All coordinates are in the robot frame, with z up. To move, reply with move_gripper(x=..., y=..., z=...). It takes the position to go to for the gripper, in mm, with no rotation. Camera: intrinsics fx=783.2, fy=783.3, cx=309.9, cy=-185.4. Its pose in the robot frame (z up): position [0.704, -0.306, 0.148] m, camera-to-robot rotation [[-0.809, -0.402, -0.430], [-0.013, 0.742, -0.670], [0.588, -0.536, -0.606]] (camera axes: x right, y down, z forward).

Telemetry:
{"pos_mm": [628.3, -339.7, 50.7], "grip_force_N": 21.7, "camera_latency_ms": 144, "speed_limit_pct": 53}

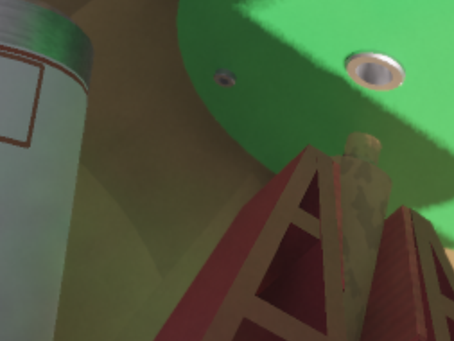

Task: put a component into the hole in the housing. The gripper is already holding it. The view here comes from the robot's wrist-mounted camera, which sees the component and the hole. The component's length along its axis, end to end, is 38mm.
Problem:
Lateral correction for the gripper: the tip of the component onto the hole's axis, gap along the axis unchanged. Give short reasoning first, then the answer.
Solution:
Now at [628.3, -339.7, 50.7]
Move by [1.0, -0.3, 0.5]
x: 628.3 + 1.0 = 629.3
y: -339.7 - 0.3 = -340.0
z: 50.7 + 0.5 = 51.2
Answer: move_gripper(x=629.3, y=-340.0, z=51.2)
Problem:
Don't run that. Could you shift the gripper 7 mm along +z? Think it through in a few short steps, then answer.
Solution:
Now at [628.3, -339.7, 50.7]
Move by [0.0, 0.0, 7.0]
x: 628.3 + 0.0 = 628.3
y: -339.7 + 0.0 = -339.7
z: 50.7 + 7.0 = 57.7
Answer: move_gripper(x=628.3, y=-339.7, z=57.7)
